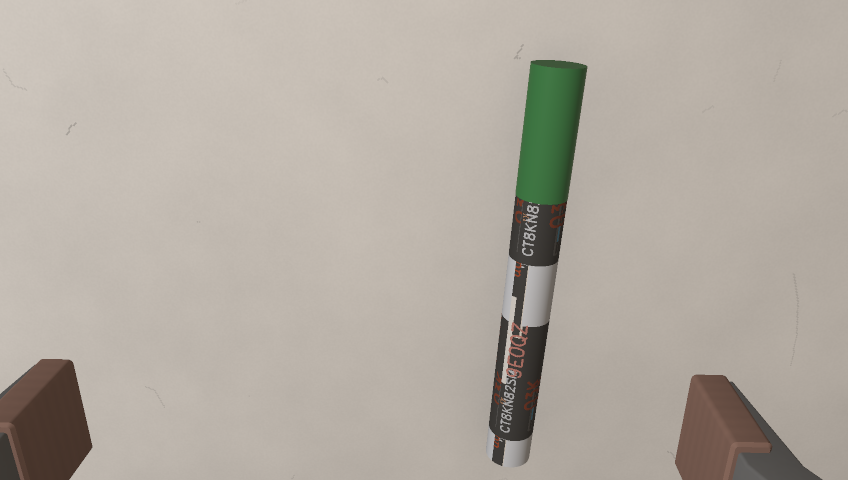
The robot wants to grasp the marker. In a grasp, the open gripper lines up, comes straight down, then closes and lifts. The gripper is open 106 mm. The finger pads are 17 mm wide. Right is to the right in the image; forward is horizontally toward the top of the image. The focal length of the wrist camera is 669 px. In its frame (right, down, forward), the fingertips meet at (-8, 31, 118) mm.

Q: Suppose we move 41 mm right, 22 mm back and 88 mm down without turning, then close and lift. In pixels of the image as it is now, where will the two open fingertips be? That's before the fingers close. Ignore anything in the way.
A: (369, 292) and (714, 300)

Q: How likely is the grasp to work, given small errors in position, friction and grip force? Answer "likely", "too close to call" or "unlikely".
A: unlikely

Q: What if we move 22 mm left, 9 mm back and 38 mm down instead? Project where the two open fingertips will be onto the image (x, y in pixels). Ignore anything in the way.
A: (80, 336) and (526, 346)

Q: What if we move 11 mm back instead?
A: (96, 454) and (672, 470)

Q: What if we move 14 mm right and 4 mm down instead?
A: (166, 393) and (751, 408)

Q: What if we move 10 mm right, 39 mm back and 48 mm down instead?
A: (241, 416) and (640, 426)

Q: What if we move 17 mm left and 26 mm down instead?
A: (68, 327) and (560, 339)

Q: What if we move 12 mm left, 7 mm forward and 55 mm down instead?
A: (140, 244) and (565, 253)

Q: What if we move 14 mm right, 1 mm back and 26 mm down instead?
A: (211, 334) and (708, 346)

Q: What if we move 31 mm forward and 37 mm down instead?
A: (143, 178) and (645, 186)
